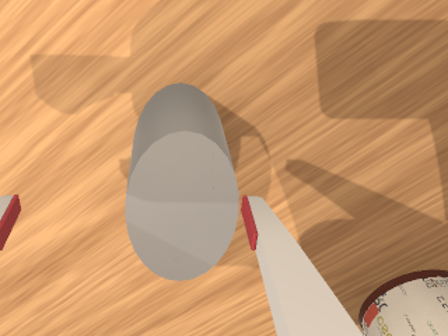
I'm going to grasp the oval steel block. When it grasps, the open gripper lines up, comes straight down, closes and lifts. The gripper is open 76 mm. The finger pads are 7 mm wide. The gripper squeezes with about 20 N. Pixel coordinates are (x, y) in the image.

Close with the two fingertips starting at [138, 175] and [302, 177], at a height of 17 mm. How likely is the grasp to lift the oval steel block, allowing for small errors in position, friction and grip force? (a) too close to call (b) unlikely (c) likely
b
